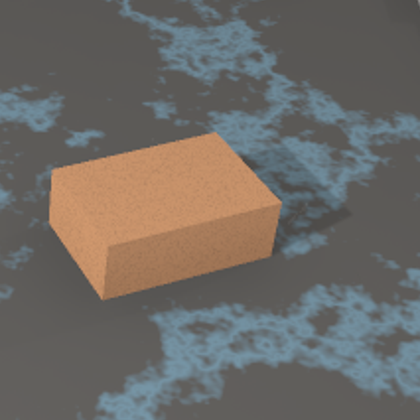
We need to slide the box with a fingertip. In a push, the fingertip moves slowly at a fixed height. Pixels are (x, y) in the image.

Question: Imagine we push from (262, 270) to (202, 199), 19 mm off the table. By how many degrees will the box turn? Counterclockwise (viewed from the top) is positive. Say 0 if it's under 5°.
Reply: 36
